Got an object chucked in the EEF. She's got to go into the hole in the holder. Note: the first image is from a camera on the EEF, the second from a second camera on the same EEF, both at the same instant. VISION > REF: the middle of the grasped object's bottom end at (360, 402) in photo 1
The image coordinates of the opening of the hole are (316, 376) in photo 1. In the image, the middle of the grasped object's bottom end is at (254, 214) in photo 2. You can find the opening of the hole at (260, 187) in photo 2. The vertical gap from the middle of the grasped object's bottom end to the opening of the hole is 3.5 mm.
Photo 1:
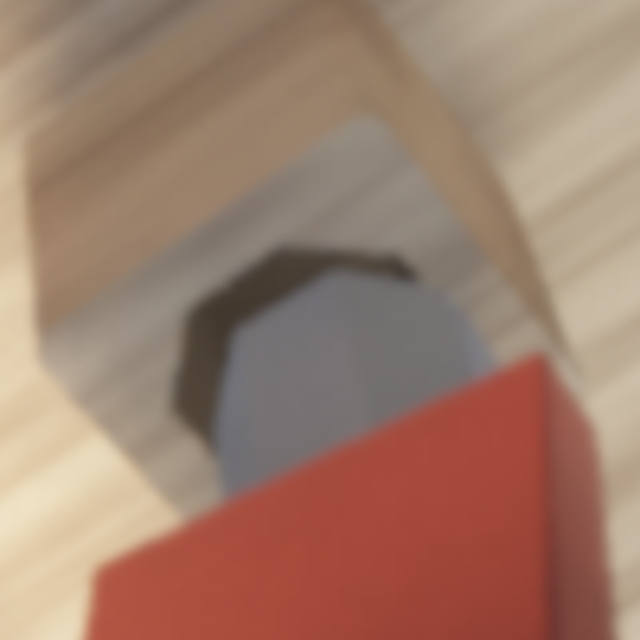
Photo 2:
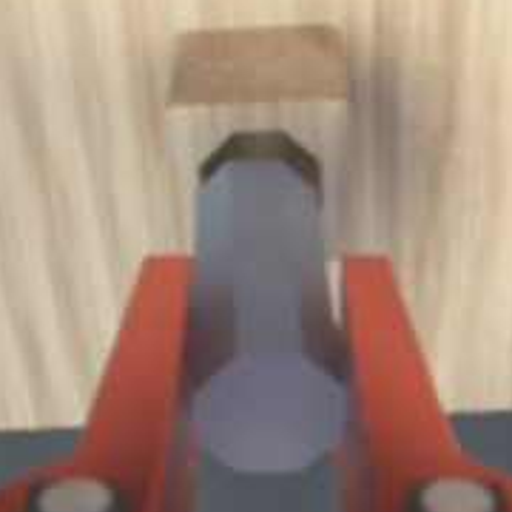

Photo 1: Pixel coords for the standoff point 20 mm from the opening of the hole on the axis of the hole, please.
(364, 587)

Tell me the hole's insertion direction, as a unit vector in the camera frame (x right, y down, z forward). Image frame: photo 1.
[-0.12, -0.60, 0.79]

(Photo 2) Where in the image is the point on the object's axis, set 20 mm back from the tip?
(261, 305)

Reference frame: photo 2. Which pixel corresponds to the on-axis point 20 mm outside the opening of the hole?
(260, 274)

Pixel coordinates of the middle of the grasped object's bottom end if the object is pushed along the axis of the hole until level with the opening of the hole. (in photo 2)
(255, 200)

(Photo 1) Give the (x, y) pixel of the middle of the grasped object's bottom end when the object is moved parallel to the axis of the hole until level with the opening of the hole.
(351, 369)

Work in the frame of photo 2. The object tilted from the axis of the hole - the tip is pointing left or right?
left

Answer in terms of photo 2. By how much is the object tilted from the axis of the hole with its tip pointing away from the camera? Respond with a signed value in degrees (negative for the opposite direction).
0

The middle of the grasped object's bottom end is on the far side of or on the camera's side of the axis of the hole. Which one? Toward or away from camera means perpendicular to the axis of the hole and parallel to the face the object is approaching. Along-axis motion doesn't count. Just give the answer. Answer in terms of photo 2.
far side

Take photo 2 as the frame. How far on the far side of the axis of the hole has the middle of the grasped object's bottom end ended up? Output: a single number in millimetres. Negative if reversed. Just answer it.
1.8
